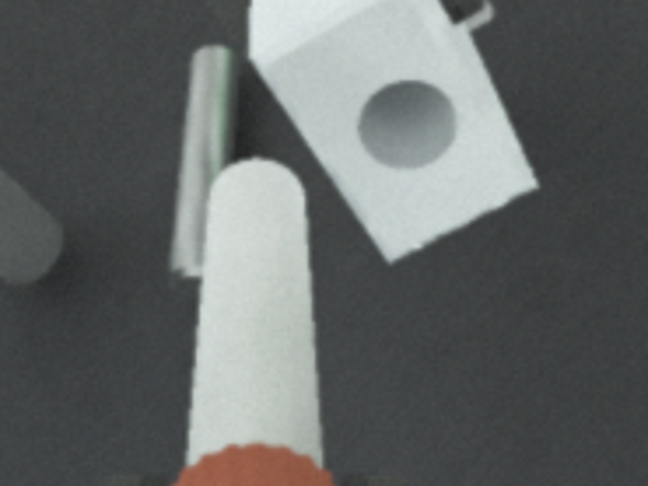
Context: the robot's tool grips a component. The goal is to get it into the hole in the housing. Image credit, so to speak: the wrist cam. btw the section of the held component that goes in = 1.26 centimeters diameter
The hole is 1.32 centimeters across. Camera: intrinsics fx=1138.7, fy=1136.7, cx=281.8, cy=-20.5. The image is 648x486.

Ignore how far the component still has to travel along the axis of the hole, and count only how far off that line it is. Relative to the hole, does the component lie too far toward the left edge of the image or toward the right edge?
It lies too far toward the left edge.

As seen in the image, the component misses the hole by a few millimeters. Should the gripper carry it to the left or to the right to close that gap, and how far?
To the right, 21.0 mm

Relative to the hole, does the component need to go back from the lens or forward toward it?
Forward toward the lens, 8.1 mm.

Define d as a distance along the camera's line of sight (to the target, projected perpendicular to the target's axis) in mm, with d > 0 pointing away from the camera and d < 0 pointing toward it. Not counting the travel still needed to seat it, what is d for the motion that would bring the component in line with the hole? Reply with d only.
-8.1
